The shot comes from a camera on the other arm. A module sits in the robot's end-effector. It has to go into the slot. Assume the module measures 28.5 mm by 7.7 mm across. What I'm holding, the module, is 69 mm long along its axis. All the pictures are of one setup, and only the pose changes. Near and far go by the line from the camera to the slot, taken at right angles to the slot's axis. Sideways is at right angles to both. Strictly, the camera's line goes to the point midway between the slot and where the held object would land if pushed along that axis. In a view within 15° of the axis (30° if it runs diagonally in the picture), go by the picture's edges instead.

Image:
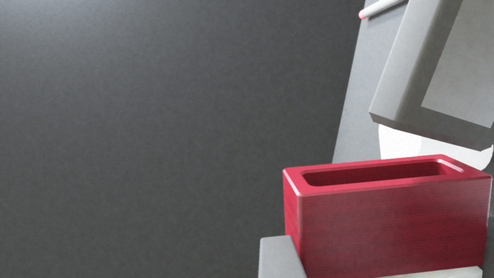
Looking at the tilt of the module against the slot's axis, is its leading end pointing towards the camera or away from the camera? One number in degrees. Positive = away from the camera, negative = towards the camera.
-10
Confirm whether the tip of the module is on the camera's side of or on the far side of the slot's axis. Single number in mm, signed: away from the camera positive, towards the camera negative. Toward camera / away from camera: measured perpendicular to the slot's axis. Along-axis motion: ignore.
+4
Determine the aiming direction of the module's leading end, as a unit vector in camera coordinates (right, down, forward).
[-0.28, 0.94, 0.20]

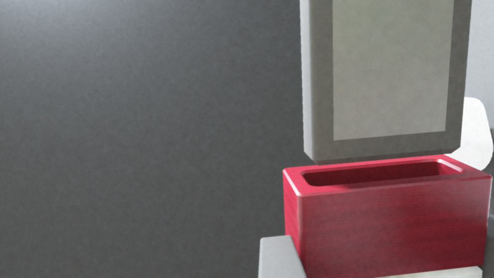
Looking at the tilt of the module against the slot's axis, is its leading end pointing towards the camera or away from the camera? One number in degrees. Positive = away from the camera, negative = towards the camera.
0
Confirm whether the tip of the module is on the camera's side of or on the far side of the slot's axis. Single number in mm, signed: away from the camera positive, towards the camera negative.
0
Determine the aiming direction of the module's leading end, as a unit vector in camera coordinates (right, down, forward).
[0.06, 0.97, 0.24]

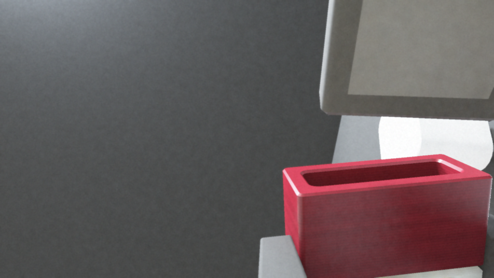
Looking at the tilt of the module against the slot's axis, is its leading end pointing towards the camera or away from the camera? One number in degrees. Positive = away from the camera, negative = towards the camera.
+22
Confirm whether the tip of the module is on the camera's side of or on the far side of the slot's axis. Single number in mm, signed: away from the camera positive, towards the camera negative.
-5
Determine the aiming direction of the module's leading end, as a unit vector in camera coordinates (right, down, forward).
[0.03, 0.79, 0.61]

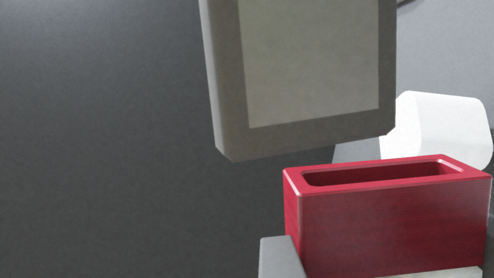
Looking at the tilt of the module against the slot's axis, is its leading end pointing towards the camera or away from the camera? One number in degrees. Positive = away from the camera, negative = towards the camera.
+1
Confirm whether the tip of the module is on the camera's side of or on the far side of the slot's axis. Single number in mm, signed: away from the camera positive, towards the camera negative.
-15
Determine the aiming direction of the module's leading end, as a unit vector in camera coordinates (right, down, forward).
[0.09, 0.97, 0.24]

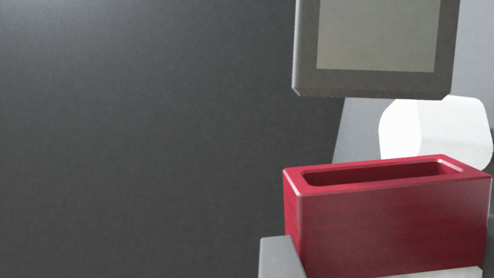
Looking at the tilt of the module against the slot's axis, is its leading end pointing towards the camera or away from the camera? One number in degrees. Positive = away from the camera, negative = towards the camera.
-8
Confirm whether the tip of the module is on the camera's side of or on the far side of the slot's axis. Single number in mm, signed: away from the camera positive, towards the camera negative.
+1
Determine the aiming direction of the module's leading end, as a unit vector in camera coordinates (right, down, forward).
[-0.04, 0.99, 0.12]

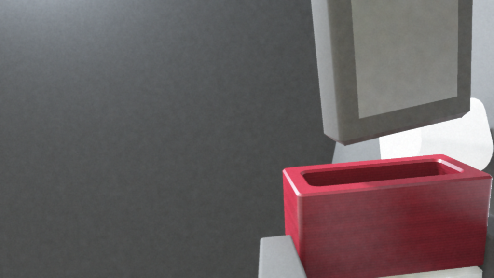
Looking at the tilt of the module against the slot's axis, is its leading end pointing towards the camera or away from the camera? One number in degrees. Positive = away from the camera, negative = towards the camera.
+4
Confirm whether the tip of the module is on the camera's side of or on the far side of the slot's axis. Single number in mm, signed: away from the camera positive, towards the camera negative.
+4
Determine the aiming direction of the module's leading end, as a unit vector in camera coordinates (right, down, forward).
[0.15, 0.95, 0.28]

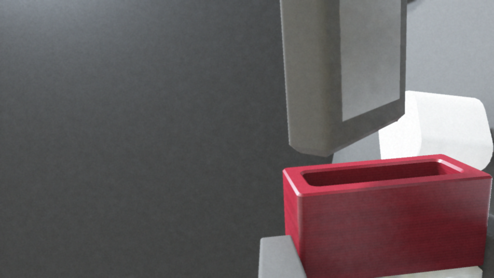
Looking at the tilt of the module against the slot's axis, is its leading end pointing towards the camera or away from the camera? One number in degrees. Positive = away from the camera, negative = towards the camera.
+1
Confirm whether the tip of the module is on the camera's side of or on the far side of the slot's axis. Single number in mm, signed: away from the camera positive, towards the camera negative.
-7
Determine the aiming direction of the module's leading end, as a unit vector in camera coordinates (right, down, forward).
[0.09, 0.97, 0.24]

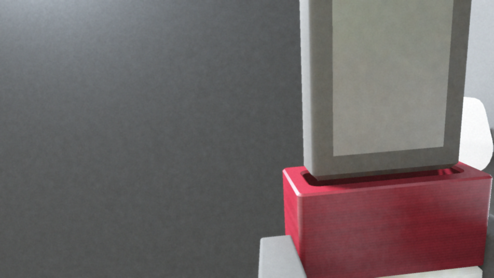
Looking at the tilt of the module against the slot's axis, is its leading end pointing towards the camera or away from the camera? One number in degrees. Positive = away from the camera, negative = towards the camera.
0
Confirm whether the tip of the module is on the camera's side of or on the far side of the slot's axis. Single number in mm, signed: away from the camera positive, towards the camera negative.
0
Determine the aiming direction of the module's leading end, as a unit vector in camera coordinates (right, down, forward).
[0.06, 0.97, 0.24]
